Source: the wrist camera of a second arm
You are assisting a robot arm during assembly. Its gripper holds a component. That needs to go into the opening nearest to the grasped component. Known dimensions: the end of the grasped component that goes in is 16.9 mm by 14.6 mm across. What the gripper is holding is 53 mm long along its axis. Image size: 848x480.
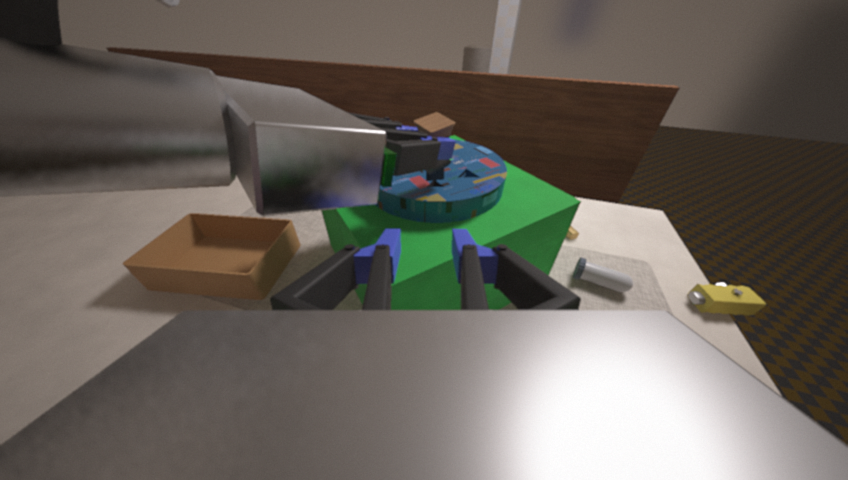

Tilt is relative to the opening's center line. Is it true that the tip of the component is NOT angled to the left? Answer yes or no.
yes
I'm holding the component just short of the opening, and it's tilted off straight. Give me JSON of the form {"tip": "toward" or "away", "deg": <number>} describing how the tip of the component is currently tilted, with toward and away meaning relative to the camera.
{"tip": "away", "deg": 9}
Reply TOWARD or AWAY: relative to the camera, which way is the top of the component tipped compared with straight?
TOWARD
